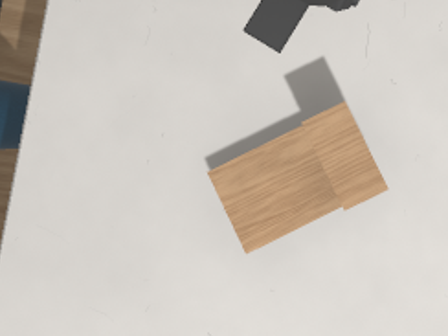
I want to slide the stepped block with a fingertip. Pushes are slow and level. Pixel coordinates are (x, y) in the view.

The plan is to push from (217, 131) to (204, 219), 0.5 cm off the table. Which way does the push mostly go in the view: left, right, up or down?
down

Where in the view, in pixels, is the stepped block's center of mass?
(316, 168)

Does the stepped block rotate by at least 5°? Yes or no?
Yes
